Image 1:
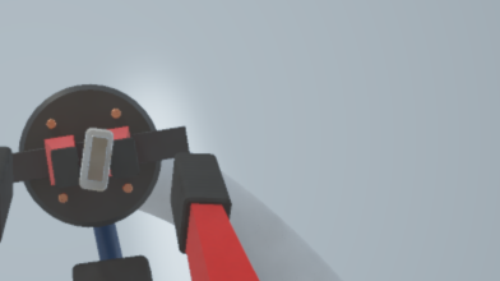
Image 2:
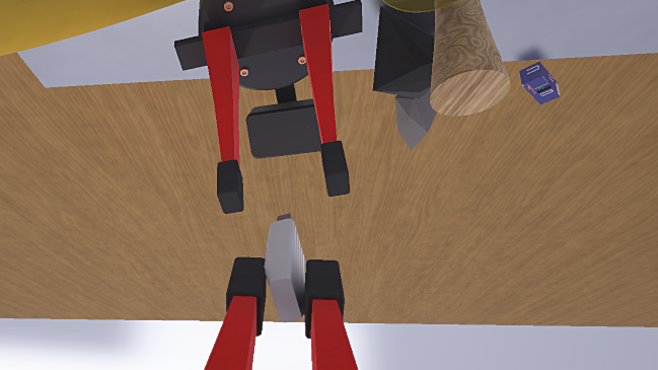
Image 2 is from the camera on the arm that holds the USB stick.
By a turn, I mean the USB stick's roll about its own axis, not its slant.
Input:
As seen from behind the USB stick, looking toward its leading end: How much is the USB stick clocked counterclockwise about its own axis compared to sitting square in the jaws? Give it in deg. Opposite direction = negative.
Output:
17
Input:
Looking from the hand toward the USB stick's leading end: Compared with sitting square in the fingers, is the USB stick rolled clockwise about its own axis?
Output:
no
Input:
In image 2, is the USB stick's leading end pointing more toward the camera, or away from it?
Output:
away
